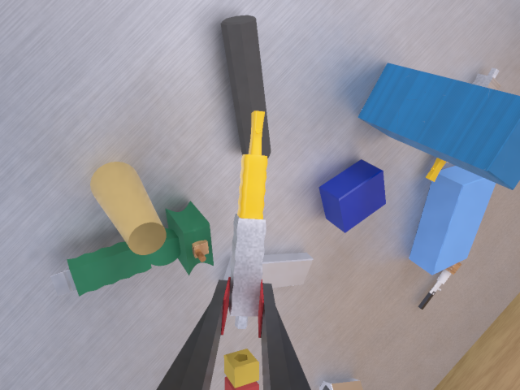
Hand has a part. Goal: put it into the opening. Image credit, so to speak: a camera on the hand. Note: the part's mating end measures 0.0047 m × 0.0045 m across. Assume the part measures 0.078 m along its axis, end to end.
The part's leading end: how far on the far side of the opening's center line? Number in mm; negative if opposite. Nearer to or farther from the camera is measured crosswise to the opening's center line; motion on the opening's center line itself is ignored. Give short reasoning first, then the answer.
Tip at (241, 326), opening at (241, 357)
Gap along the axis ≈ 12.3 mm
Pushed straight in, it lands at (241, 357)
Its miss has a component of 0.2 px farther from the camera
Scale that way ≈ 1.54 px/mm
Offset = 0.2 / 1.54 = 0.1 mm
=> 0.1

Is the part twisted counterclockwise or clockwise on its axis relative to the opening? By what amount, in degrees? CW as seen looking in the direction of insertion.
Unclear from this view: somewhere between 23° clockwise and 10° counterclockwise. I'd look again from closer, or from another side.

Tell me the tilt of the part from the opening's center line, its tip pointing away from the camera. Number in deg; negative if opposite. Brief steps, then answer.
If it were straight, the part would be seen about 62° from end-on
It's seen about 67° from end-on
Its tail end leans 67 - 62 = 5° farther from the camera, so its tip points closer to the camera
=> -5
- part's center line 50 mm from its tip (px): (251, 191)
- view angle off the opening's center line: 58°
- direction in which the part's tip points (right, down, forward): [-0.08, 0.99, 0.07]
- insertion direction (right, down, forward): [0.01, 0.99, 0.16]
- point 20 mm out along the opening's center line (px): (240, 307)
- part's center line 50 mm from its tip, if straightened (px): (239, 193)
